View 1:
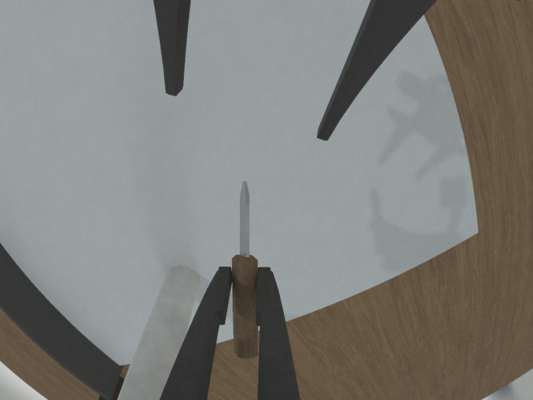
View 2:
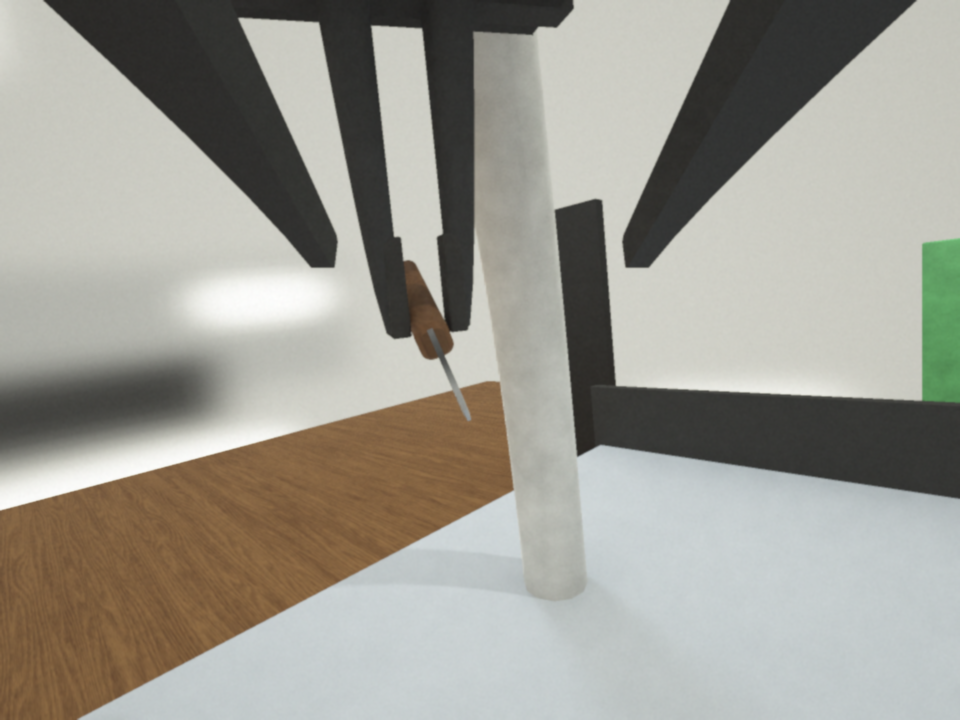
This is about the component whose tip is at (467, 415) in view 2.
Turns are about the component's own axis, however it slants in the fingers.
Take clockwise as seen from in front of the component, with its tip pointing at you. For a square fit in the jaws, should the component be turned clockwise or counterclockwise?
Clockwise
